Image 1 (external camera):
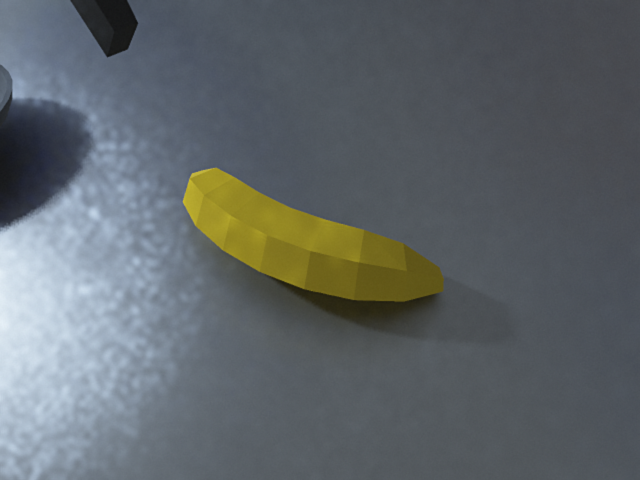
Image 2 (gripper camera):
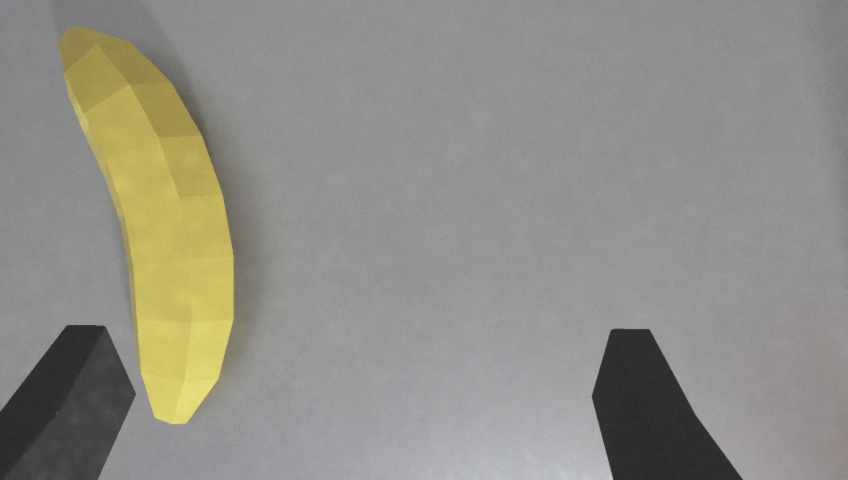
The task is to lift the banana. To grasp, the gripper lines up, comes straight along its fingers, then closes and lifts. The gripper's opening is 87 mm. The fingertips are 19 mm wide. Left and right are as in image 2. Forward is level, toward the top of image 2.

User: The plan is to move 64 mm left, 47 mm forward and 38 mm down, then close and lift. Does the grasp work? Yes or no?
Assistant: No

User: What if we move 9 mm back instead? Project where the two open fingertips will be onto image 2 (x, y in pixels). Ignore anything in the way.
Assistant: [121, 412] and [600, 415]

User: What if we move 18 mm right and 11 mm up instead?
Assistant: [200, 373] and [728, 376]

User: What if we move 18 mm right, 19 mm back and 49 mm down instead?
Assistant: [282, 403] and [616, 405]

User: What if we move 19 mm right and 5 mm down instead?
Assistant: [236, 357] and [692, 360]

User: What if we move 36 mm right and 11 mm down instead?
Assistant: [328, 352] and [761, 355]

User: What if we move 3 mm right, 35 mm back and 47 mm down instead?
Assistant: [222, 467] and [561, 469]

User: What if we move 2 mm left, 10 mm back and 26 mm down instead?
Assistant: [168, 385] and [559, 388]
